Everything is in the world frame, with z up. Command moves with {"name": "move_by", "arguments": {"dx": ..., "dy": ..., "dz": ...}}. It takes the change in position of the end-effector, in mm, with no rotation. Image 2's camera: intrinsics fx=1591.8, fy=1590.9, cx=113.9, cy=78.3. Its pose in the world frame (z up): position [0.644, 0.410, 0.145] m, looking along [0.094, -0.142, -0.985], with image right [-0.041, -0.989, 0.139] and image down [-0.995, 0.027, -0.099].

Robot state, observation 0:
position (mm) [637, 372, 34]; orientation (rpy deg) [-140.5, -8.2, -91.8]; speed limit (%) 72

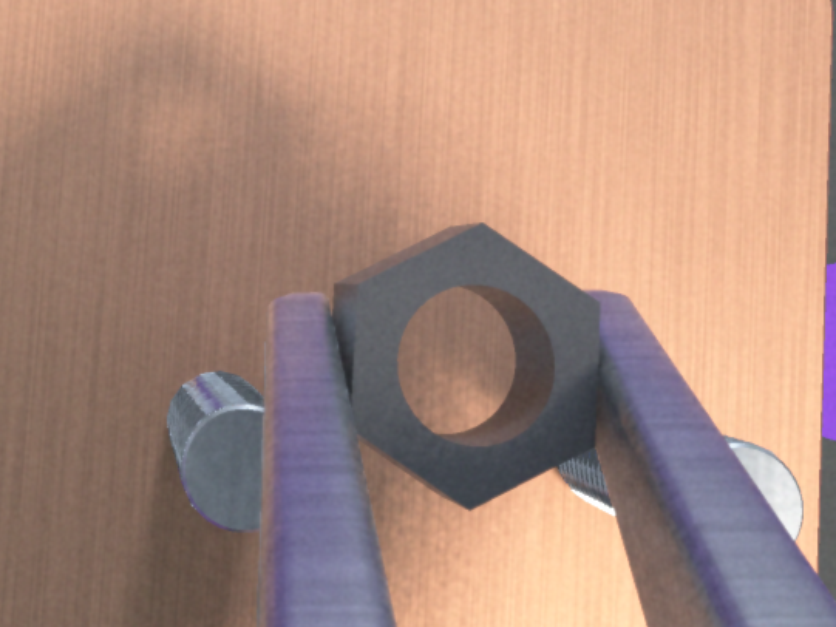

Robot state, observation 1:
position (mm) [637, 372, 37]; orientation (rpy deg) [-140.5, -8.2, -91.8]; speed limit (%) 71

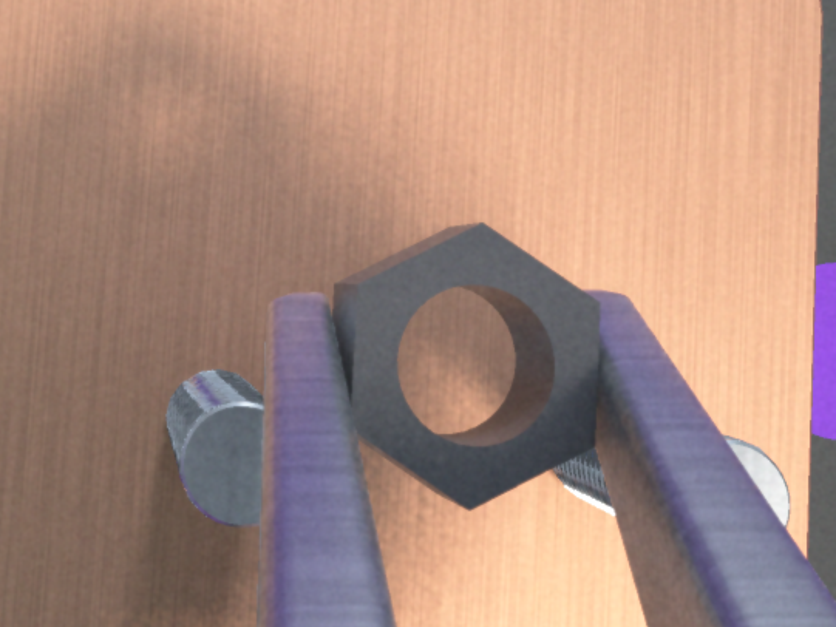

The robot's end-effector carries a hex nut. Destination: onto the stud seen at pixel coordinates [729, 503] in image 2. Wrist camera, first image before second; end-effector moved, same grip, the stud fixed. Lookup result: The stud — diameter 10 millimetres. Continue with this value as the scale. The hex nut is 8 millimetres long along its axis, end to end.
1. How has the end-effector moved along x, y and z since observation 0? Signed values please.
[0, 0, 3]
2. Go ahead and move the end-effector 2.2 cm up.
{"name": "move_by", "arguments": {"dx": 0, "dy": 0, "dz": 22}}
